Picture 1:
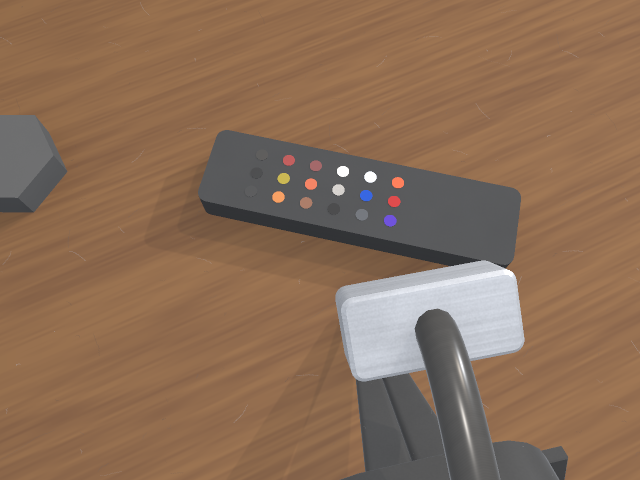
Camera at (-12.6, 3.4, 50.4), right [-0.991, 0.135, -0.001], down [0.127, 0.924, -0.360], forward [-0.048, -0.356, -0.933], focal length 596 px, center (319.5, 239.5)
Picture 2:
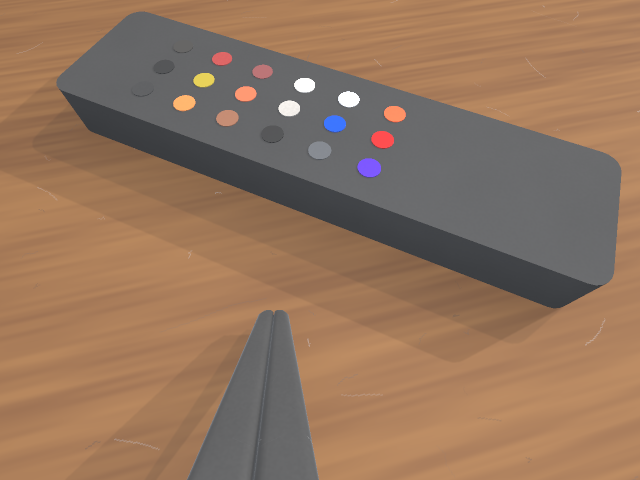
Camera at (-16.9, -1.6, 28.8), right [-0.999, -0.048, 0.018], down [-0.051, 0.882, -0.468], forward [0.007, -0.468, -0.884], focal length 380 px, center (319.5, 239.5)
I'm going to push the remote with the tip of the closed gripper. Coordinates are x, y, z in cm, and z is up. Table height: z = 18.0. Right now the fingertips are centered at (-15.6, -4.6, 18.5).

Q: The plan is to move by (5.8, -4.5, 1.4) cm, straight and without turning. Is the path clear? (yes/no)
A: yes

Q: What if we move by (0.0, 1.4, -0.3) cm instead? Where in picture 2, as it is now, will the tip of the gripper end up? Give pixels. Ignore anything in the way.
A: (268, 368)

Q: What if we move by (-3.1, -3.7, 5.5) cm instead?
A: (427, 53)
